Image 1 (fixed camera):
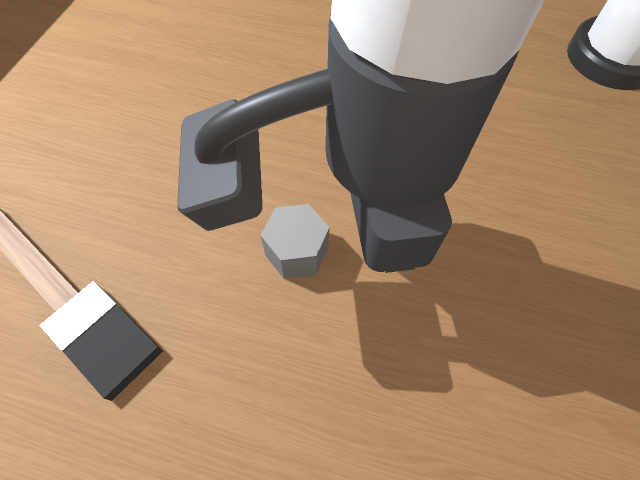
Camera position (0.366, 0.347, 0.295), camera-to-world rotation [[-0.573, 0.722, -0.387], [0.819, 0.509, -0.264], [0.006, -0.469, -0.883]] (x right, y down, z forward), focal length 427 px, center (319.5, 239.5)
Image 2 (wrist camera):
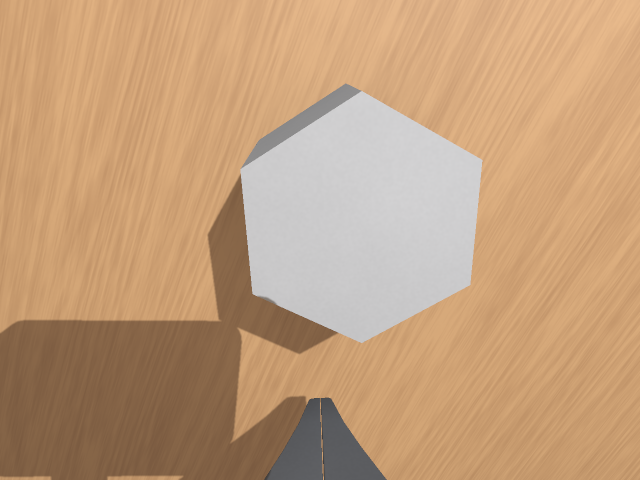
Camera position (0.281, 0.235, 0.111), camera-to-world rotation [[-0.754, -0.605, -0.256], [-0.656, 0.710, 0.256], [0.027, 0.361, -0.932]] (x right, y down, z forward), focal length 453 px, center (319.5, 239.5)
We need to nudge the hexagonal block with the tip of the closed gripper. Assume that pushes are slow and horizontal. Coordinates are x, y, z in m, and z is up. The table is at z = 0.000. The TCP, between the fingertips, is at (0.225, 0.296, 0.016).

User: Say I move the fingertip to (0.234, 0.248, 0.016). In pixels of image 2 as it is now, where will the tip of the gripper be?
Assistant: (423, 256)

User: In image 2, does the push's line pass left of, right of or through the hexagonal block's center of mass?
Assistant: Right of it

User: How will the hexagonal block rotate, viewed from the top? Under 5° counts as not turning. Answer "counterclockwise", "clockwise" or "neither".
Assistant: counterclockwise

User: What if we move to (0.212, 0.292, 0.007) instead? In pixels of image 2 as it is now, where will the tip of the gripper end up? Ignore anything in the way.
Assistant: (361, 395)

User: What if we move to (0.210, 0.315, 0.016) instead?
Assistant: (314, 472)
